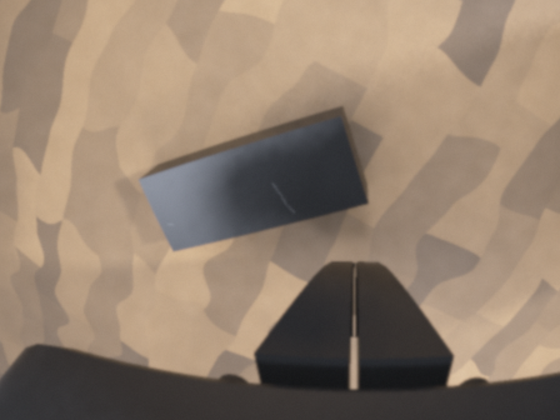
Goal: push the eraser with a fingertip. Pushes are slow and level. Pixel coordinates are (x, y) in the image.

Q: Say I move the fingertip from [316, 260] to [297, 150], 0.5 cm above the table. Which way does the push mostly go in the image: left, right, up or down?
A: up

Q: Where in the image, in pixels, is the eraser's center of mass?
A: [251, 182]

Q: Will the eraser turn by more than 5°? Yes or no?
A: Yes
